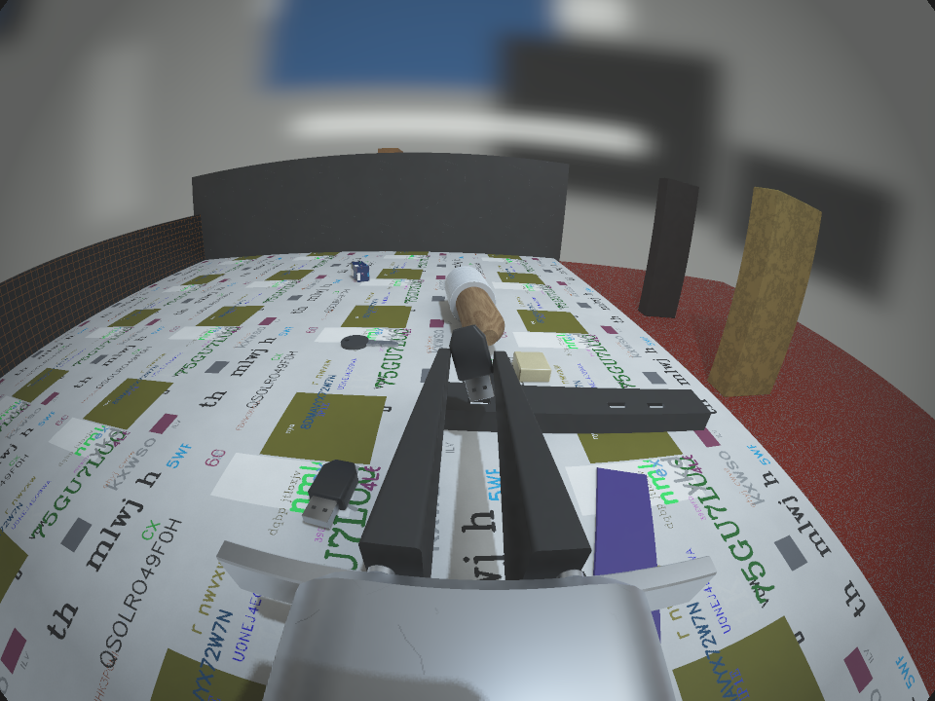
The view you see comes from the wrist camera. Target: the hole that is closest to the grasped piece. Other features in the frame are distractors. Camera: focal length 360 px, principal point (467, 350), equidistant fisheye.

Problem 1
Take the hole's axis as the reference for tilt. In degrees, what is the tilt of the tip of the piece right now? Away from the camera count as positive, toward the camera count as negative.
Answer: -12°
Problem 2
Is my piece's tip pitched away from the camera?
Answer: No.
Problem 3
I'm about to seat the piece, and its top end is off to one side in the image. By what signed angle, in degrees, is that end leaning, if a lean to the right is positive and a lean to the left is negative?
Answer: -18°
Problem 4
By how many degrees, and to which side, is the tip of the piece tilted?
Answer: 18° to the right
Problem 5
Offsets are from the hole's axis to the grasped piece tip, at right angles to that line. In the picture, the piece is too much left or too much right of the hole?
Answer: Too much right
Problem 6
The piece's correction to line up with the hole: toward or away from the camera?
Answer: Away
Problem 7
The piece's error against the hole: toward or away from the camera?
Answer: Toward
